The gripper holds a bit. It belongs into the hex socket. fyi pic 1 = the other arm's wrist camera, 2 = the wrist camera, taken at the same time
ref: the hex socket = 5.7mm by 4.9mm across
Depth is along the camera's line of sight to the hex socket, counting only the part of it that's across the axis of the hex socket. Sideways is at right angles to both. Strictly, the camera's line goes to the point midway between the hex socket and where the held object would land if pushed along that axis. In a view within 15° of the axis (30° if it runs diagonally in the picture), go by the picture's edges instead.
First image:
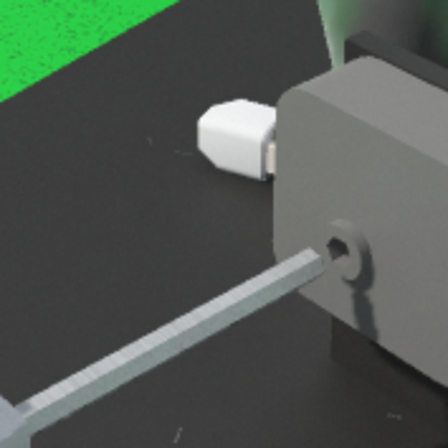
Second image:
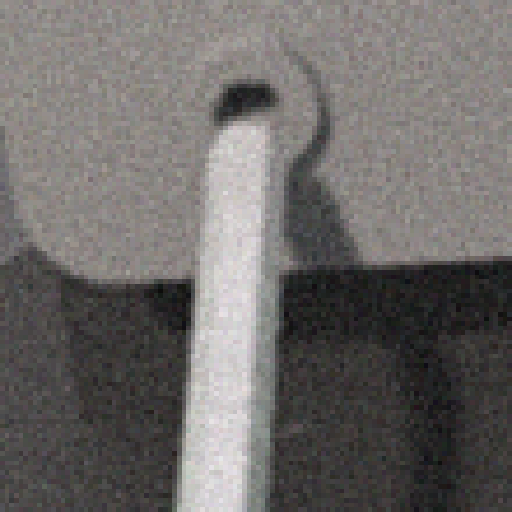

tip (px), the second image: (248, 149)
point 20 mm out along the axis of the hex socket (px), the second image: (250, 293)
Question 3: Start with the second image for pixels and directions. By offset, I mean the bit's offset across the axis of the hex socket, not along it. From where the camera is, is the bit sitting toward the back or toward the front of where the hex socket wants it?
front
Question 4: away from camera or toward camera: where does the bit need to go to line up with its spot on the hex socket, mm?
away from camera, 0.7 mm
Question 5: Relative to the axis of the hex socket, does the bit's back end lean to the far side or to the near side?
far side
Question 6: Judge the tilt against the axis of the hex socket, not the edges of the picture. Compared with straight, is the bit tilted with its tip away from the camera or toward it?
It's tilted with its tip toward the camera.
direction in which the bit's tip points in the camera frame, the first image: [0.74, -0.35, 0.57]
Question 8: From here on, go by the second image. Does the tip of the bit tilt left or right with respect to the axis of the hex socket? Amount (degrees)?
right, 3 deg
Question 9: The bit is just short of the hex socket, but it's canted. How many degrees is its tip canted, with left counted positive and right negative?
-3°
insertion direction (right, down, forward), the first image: [0.70, -0.33, 0.63]
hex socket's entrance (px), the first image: (339, 252)
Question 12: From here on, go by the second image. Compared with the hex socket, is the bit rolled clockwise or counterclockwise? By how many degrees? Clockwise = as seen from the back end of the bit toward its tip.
clockwise, 5 deg
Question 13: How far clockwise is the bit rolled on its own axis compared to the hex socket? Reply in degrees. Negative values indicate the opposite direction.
5
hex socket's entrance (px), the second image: (249, 113)
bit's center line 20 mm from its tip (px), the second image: (233, 350)
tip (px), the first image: (315, 262)
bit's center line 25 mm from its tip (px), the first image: (189, 331)
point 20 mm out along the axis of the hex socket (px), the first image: (247, 304)
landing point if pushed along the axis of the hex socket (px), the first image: (339, 248)
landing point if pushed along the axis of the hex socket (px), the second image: (248, 103)
